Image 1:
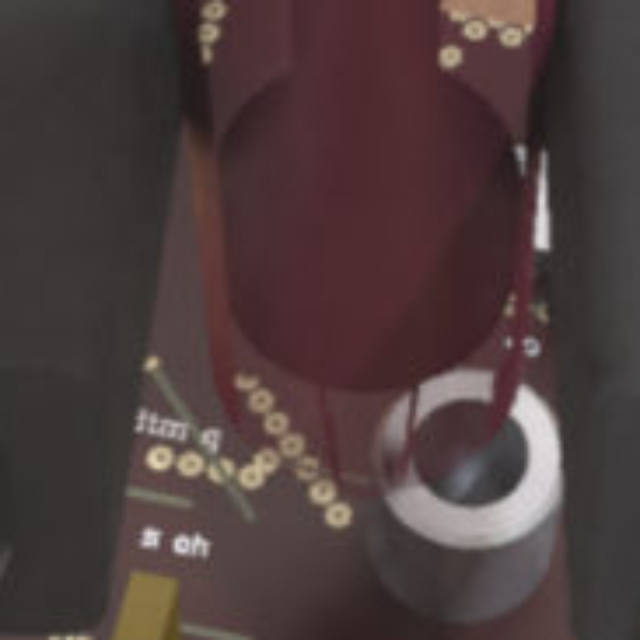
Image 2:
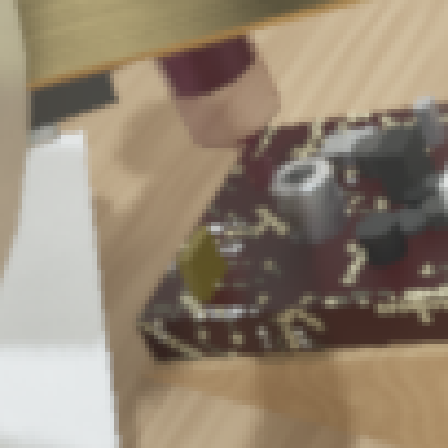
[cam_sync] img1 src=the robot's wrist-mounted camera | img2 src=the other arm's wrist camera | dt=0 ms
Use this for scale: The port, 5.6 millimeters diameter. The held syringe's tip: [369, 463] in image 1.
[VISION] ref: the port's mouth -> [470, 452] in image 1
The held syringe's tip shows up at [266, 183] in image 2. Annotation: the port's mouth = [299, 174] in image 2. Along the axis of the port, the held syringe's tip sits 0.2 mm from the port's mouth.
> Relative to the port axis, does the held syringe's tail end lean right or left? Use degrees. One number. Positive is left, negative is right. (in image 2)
+2
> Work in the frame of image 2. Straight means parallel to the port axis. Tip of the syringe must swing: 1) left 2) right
1
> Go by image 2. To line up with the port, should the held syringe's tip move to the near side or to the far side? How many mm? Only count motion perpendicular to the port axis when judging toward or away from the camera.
near side, 0.9 mm
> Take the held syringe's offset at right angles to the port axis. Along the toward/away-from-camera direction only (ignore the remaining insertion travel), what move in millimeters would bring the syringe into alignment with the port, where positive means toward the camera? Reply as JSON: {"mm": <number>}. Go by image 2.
{"mm": 0.9}
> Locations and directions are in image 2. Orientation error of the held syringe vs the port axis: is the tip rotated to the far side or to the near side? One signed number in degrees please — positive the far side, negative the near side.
-1
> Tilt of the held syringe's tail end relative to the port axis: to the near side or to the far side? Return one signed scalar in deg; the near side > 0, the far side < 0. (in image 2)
-1
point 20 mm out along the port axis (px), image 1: [498, 233]
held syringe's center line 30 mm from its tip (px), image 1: [366, 106]
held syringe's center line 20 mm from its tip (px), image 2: [210, 65]
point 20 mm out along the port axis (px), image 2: [247, 54]
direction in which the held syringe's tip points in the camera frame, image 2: [0.39, 0.77, 0.50]
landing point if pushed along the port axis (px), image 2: [267, 184]
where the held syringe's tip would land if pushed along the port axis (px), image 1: [369, 465]
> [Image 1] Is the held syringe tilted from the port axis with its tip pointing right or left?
right
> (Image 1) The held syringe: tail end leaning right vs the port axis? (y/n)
no
